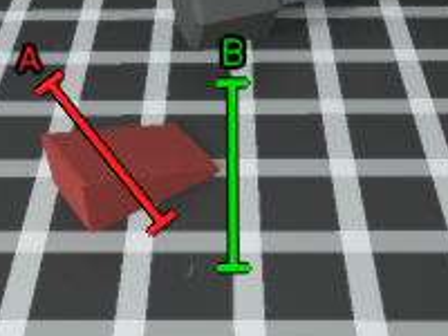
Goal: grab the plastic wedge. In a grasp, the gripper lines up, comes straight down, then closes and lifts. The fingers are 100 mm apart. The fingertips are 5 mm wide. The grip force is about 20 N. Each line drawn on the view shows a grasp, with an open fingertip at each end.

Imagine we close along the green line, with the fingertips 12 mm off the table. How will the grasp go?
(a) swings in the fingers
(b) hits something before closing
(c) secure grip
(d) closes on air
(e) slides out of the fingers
d
